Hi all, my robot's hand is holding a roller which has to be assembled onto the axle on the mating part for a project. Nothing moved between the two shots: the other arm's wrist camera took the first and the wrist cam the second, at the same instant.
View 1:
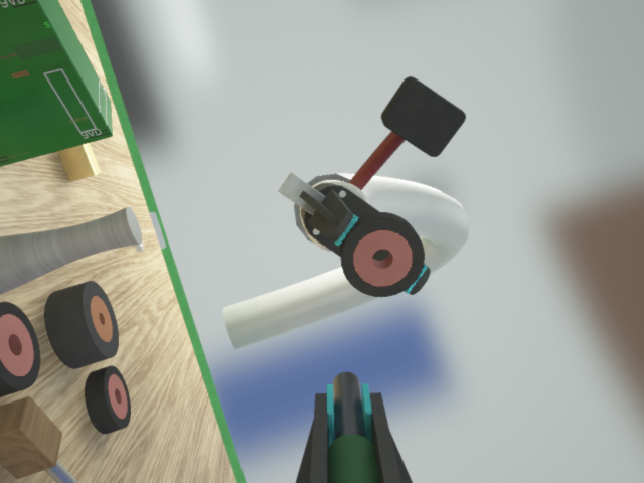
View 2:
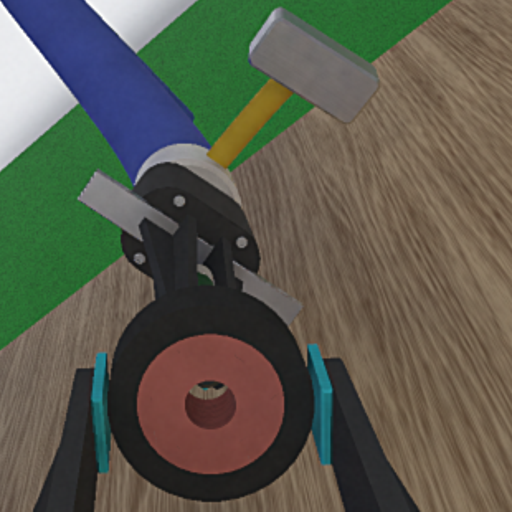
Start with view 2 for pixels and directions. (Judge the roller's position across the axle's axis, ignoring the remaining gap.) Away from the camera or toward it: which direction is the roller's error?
Toward the camera.
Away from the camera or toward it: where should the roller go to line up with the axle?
Away from it
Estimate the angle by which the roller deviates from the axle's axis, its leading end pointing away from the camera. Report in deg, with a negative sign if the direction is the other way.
0
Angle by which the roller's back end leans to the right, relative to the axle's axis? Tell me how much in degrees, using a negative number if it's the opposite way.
0
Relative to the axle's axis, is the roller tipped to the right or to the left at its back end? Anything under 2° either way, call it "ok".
ok
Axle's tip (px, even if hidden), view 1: (346, 380)
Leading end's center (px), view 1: (382, 258)
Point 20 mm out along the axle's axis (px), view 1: (344, 352)
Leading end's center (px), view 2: (206, 376)
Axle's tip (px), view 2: (206, 376)
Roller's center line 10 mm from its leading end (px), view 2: (209, 399)
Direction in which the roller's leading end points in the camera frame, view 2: [0.02, -0.12, 0.99]
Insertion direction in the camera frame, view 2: [0.03, -0.12, 0.99]
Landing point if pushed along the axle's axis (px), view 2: (194, 274)
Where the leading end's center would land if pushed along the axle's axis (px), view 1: (404, 319)
